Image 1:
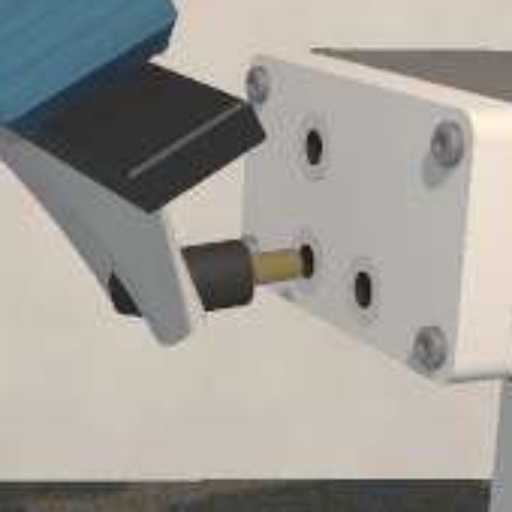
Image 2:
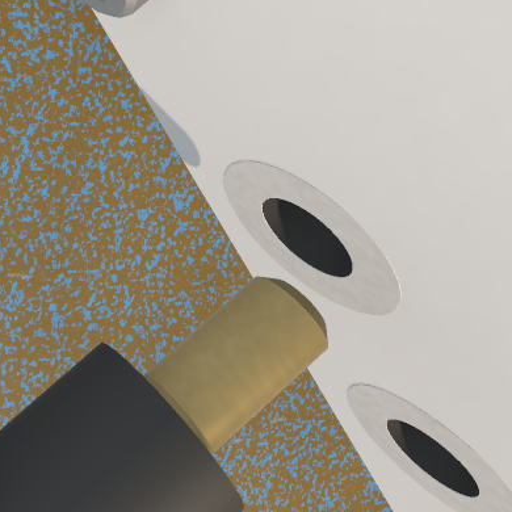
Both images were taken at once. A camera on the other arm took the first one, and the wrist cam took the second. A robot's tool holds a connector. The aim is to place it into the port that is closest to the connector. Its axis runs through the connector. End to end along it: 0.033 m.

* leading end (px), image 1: (297, 262)
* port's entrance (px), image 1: (306, 261)
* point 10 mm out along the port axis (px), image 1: (254, 264)
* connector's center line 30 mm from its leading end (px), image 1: (135, 289)
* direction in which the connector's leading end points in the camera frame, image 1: [0.88, -0.16, 0.45]
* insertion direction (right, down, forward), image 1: [0.89, -0.06, 0.46]
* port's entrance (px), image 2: (305, 237)
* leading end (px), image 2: (299, 304)
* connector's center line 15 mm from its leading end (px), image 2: (117, 467)
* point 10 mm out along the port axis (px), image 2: (197, 346)
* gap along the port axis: 0.0031 m
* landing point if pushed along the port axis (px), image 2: (331, 271)
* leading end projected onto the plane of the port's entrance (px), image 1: (313, 261)
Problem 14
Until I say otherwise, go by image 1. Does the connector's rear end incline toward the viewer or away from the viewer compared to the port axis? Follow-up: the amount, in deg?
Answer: away, 1°
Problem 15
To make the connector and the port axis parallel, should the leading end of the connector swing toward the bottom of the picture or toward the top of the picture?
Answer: down
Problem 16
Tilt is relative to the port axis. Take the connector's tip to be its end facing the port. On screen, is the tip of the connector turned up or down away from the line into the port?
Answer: up
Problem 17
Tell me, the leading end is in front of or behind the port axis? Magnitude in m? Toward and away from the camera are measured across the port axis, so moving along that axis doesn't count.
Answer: in front, 0.0027 m
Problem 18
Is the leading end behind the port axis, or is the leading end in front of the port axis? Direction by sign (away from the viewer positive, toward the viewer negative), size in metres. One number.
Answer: -0.0027
